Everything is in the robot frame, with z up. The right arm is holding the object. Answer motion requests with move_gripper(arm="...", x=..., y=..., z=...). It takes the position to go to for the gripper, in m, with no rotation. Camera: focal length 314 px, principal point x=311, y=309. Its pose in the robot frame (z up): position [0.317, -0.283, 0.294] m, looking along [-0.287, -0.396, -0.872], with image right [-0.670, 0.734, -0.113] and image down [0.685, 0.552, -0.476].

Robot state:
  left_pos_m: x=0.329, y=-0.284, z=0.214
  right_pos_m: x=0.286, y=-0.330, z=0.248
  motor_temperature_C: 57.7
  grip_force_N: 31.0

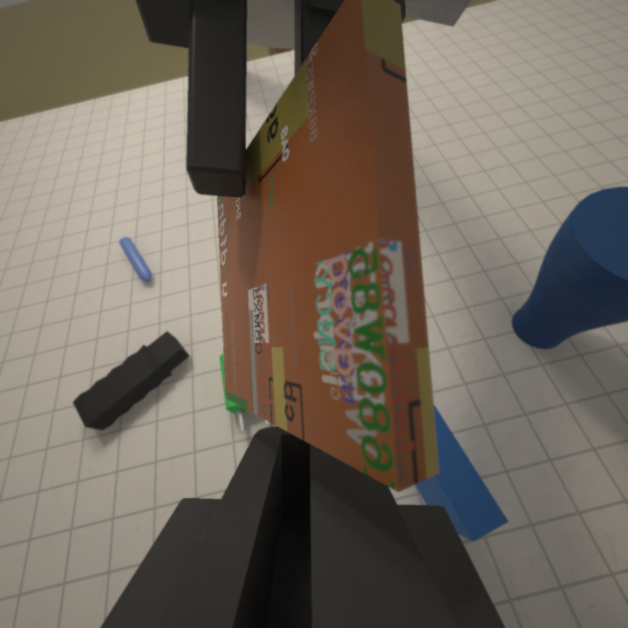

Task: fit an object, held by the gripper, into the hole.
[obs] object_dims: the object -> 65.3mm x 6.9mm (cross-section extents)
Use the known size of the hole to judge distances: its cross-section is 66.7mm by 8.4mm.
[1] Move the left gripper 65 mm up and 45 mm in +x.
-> move_gripper(arm="left", x=0.374, y=-0.284, z=0.279)

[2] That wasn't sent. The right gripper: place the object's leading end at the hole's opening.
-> move_gripper(arm="right", x=0.295, y=-0.322, z=0.245)

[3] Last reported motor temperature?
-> 57.7 C
